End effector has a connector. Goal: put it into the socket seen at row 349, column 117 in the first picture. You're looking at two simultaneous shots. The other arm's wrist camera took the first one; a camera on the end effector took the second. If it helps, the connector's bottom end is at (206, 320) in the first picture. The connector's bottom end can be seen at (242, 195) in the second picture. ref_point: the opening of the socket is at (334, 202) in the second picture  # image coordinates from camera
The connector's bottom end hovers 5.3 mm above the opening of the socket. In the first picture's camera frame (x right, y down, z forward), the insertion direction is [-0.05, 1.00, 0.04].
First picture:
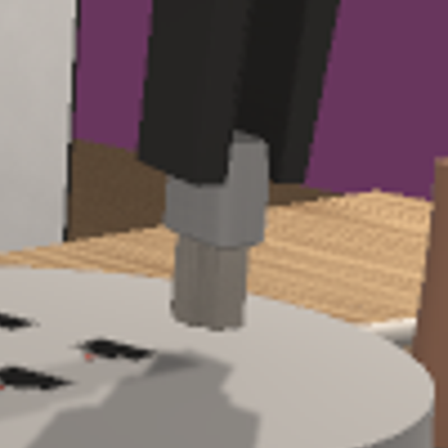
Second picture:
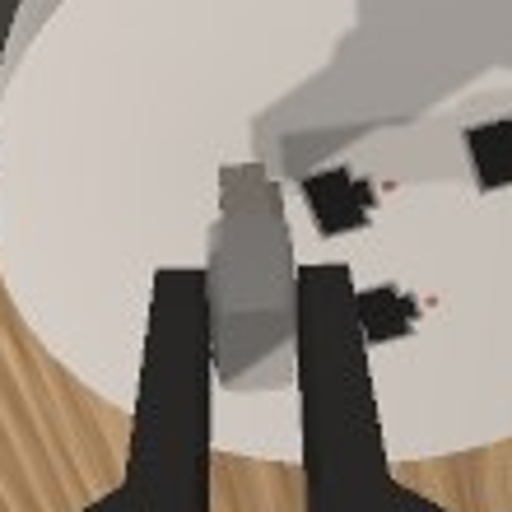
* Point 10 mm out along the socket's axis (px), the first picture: (120, 292)
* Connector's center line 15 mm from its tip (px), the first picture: (213, 235)
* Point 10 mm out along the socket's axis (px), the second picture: (340, 246)
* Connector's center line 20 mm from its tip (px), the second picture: (250, 286)
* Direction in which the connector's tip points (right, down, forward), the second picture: [-0.05, -0.68, 0.73]
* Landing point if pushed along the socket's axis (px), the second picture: (240, 172)
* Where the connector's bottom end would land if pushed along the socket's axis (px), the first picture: (204, 350)
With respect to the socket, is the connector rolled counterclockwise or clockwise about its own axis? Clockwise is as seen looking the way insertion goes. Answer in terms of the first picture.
Clockwise
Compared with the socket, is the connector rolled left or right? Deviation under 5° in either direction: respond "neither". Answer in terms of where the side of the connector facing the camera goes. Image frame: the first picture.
Left
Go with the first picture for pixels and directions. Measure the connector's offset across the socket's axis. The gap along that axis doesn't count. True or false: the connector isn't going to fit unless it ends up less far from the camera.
True
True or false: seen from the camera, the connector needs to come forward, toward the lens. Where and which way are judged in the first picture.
True
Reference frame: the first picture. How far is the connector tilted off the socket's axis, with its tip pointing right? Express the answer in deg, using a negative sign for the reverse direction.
-1
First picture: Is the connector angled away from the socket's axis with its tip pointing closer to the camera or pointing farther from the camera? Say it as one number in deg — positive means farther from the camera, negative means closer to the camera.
2
